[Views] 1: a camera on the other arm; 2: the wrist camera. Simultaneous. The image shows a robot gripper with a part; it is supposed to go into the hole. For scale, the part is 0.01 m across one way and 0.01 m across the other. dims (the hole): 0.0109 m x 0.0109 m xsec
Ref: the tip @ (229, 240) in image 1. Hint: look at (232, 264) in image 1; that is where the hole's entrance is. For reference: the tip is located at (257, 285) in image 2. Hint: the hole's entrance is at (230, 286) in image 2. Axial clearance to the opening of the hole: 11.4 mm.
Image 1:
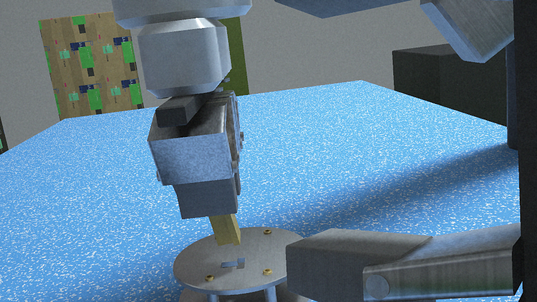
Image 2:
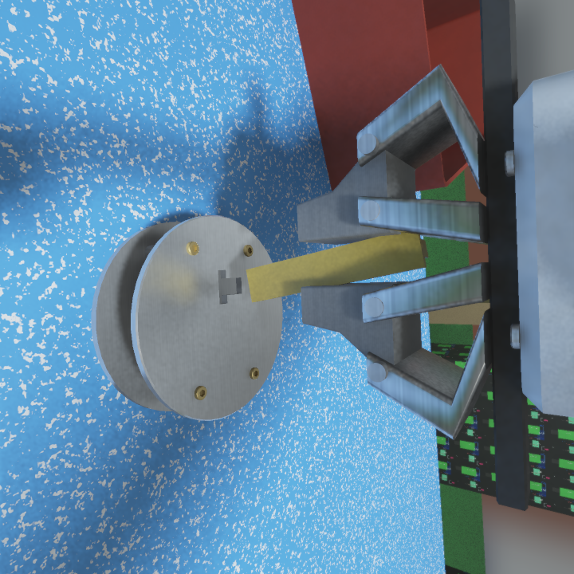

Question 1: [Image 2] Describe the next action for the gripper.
Tilt the part's rear end 9 deg down in the image and 7 deg closer to the camera, pivoting on its tip. Then guide it straight in.
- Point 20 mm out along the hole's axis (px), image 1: (226, 223)
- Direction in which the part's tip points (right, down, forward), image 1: [0.24, 0.89, 0.39]
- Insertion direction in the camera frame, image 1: [0.12, 0.96, 0.24]
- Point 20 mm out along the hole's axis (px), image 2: (280, 284)
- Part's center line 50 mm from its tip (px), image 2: (422, 248)
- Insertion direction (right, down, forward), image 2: [-0.82, 0.02, 0.57]
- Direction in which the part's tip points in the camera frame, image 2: [-0.87, 0.19, 0.46]
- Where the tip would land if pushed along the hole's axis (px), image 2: (230, 286)
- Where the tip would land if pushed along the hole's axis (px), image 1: (232, 264)
